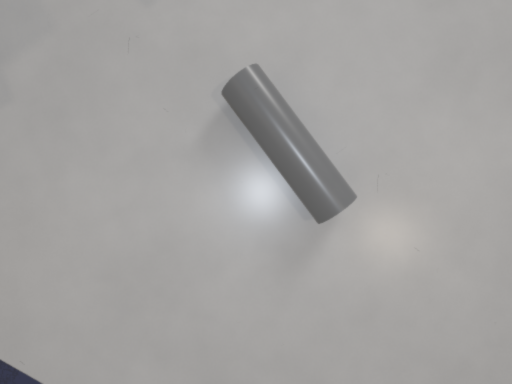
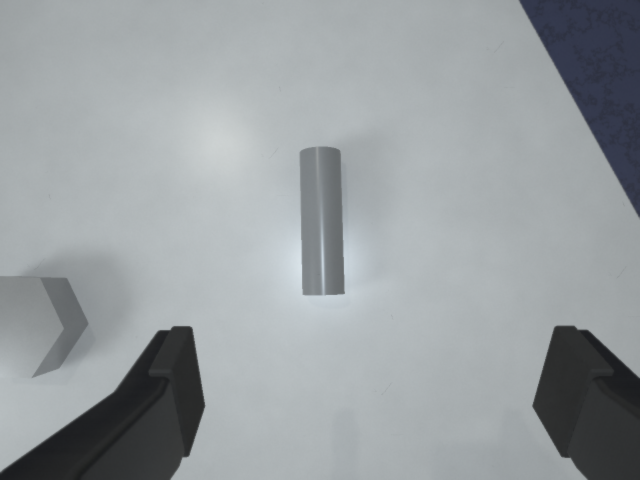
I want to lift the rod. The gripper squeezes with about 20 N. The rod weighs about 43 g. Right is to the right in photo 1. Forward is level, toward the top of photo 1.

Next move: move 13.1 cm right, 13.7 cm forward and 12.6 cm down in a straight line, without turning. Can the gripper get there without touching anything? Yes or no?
Yes
